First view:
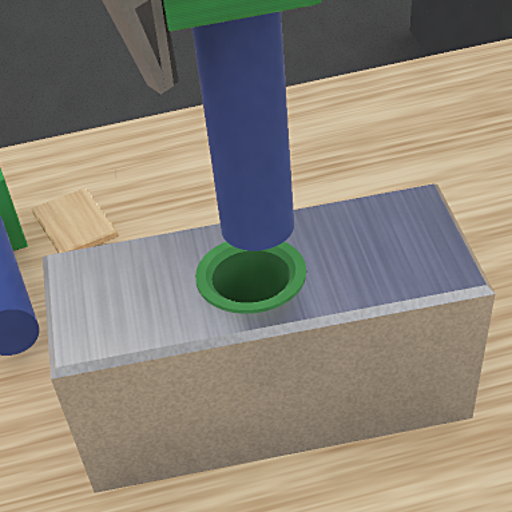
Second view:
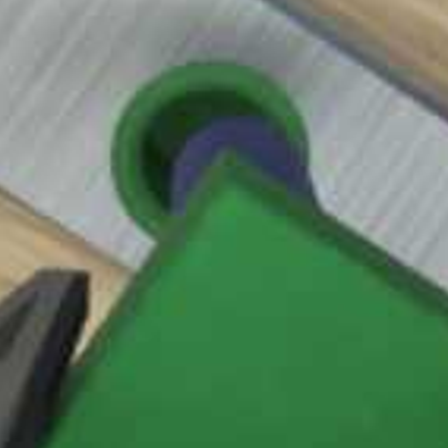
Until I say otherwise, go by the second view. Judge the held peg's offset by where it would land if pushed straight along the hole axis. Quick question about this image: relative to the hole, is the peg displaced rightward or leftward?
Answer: It's displaced rightward.
